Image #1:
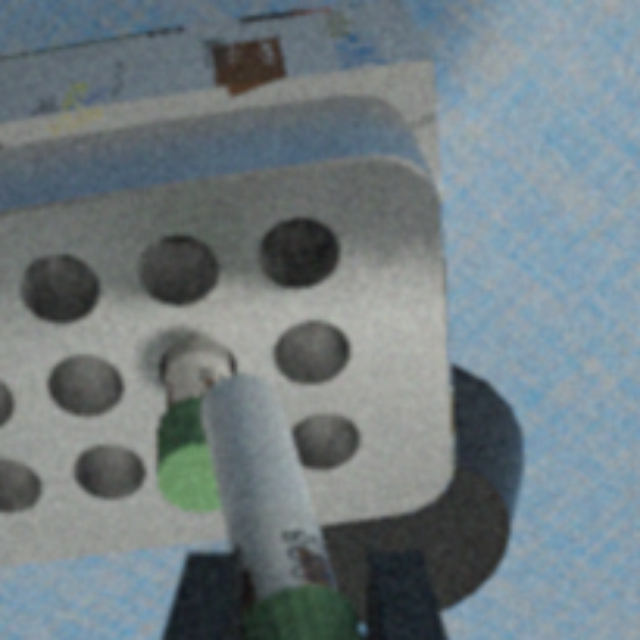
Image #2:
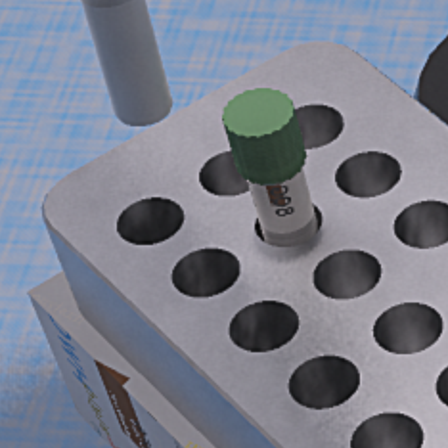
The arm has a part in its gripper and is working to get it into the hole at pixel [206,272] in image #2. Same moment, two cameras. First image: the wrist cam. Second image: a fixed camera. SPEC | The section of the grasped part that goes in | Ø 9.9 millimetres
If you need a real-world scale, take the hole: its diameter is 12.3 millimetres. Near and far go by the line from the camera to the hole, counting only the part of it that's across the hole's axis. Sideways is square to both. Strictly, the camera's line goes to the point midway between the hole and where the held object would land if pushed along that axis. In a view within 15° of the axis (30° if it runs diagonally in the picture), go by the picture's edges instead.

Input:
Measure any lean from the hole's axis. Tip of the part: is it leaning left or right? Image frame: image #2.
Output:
Left.

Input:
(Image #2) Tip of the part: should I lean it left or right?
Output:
Right.

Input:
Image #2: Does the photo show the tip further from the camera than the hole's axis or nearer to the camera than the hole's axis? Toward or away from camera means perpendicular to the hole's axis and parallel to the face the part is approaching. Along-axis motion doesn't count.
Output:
Further

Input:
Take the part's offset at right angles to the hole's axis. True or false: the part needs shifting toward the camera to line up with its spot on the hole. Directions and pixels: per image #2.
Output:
True

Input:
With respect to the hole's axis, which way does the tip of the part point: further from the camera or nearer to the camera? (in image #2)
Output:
Nearer

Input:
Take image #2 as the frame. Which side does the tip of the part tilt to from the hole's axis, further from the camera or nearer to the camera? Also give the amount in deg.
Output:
Nearer, 7.2°

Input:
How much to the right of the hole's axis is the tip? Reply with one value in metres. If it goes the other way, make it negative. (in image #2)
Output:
-0.0014

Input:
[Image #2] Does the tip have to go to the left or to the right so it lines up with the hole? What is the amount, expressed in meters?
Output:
Right, 0.0014 m
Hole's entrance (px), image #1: (178, 271)
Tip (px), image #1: (239, 401)
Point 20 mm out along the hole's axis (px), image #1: (178, 346)
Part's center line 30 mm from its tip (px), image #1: (285, 582)
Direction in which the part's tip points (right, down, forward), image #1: [-0.20, -0.63, 0.75]
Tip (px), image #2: (144, 111)
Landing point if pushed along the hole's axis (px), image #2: (189, 247)
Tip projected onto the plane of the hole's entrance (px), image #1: (229, 272)
